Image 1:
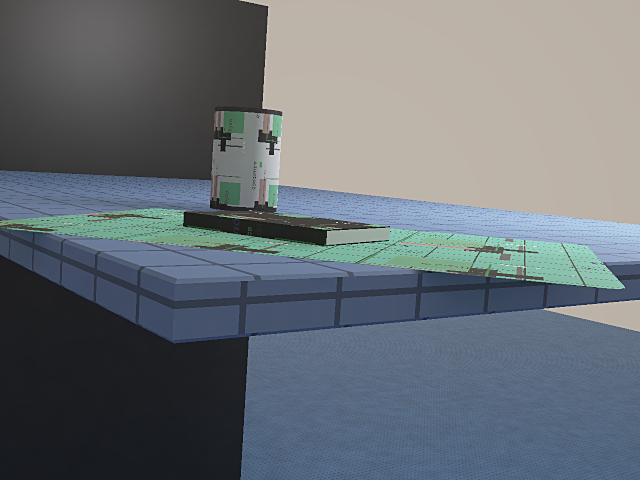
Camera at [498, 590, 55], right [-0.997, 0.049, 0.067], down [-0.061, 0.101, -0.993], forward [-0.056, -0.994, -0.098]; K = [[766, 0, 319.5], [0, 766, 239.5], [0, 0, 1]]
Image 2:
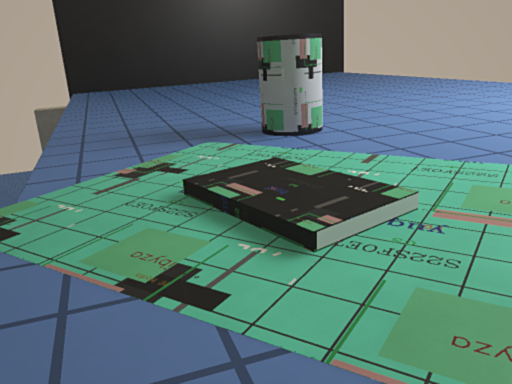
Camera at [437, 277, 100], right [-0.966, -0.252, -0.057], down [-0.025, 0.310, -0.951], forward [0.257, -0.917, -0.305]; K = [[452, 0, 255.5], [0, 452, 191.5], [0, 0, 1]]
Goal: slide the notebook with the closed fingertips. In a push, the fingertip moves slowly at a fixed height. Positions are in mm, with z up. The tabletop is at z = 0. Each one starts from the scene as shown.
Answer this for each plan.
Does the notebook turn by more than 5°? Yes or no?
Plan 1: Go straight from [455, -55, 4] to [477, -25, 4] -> No
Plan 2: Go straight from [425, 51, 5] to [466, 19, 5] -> No
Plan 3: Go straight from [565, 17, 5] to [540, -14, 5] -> Yes
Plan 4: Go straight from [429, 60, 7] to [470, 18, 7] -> No
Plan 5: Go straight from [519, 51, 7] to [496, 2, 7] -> No
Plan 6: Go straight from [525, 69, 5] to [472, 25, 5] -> Yes
